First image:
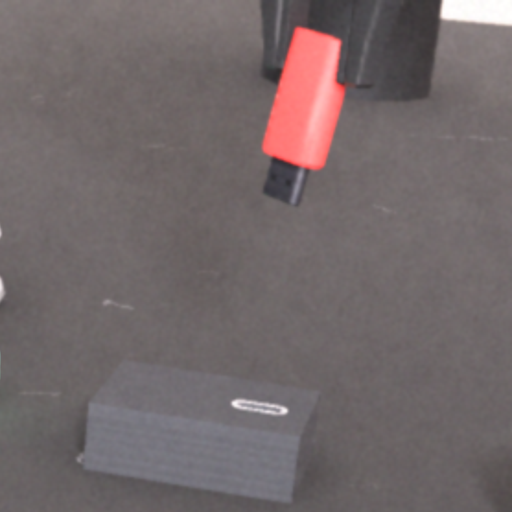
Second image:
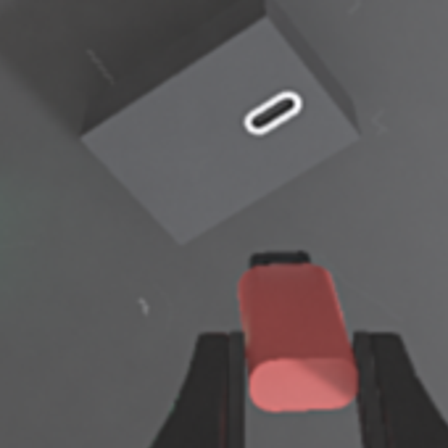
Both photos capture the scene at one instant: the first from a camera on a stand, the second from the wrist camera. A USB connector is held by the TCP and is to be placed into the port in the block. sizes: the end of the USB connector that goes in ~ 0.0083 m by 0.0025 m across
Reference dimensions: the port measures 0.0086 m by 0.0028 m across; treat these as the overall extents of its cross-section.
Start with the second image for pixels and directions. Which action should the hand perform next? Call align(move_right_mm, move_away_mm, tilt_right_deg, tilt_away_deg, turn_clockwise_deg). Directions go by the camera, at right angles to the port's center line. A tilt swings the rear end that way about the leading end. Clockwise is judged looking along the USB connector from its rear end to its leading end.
align(1.0, -0.2, -3, 11, -35)
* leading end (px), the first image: (280, 199)
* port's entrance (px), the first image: (259, 407)
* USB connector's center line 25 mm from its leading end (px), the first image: (321, 54)
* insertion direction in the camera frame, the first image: [-0.10, 0.89, 0.45]
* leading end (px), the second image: (279, 259)
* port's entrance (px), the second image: (272, 113)
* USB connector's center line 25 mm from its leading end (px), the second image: (301, 368)
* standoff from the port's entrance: 37.7 mm
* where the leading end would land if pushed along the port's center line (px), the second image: (267, 114)
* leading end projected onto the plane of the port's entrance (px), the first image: (254, 405)
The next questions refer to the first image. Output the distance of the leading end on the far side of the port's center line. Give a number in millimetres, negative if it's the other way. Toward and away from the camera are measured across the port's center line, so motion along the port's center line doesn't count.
0.5
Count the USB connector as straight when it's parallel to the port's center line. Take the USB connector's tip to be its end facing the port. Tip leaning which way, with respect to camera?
Toward the camera.
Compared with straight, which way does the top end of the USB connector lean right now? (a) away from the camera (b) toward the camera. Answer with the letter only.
a
